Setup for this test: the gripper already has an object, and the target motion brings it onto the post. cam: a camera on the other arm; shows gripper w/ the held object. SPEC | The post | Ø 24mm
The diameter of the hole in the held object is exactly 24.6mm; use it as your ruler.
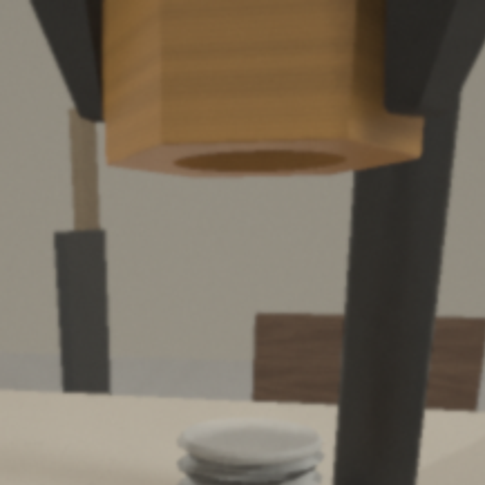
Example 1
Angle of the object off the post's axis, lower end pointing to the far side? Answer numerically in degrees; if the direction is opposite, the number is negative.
-4
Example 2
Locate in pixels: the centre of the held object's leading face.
x=258, y=162
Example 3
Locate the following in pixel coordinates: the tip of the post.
x=250, y=433
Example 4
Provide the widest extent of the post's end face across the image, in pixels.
136
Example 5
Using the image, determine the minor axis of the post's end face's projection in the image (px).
35
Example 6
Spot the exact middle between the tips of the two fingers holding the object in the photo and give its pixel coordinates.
x=256, y=119
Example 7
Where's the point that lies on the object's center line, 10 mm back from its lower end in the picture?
x=260, y=82
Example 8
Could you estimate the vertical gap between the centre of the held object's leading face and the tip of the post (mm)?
39.6
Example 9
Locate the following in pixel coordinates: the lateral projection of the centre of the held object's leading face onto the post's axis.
x=259, y=162
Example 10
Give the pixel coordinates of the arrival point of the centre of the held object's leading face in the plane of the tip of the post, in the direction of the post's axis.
x=250, y=434
